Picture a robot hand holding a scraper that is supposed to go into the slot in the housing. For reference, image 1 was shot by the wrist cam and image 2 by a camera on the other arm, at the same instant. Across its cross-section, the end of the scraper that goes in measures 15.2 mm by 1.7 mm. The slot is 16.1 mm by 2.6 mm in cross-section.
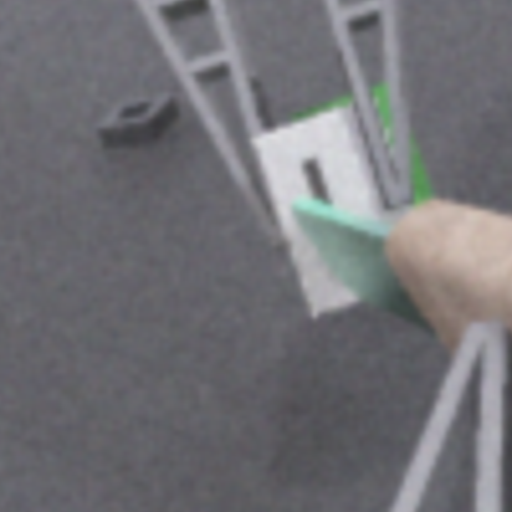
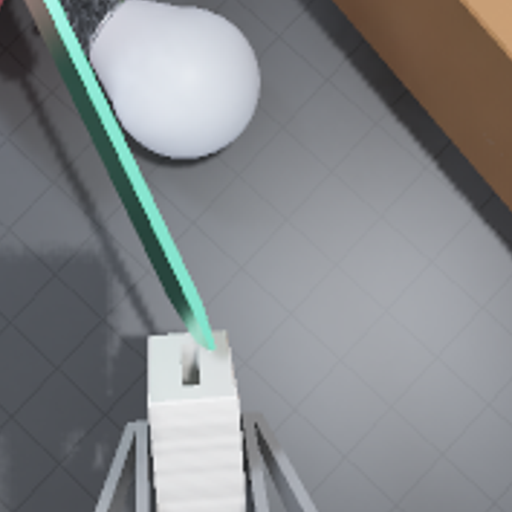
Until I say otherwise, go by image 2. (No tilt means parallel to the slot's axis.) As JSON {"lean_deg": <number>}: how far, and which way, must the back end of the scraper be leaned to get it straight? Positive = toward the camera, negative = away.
{"lean_deg": 6}

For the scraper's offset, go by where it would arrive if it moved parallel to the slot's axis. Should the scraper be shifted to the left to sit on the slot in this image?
Yes

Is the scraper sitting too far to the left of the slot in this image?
No

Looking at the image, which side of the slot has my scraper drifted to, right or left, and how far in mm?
Right, 2.6 mm

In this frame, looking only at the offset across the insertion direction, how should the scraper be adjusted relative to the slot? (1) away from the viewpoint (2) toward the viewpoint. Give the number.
2

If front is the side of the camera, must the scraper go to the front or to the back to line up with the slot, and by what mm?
To the front, 2.8 mm.

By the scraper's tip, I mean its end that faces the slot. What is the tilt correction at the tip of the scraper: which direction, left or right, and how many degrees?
Left, 21°

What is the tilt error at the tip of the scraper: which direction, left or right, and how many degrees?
Right, 21°

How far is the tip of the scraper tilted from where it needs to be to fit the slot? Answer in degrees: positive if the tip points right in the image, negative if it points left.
+21°
